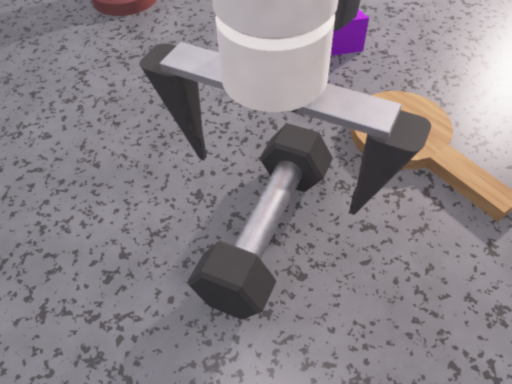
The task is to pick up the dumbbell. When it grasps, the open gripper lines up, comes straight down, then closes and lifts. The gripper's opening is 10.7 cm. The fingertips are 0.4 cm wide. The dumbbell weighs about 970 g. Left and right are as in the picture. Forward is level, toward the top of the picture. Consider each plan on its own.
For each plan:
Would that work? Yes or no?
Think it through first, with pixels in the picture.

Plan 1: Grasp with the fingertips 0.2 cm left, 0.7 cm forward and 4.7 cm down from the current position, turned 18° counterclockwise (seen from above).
Open fingertips: [202, 208] and [342, 222]
Their height above the table: 4.4 cm
Way in: clear.
Between the pads: nothing. They close 0.6 cm short of it.
Answer: No

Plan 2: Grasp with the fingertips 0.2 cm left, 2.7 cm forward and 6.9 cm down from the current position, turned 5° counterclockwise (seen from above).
Open fingertips: [211, 194] and [333, 230]
Their height above the table: 2.2 cm
Way in: clear.
The fingers overlap it by 1.6 cm from their tips.
Width at the pads: 2.3 cm
Once gripped, the pads press on it head-on.
Weight: about 970 g
Center of mass: [266, 213], 0.6 cm horizontally from the middle of where it's gripped
The pads can hold that.
Answer: Yes
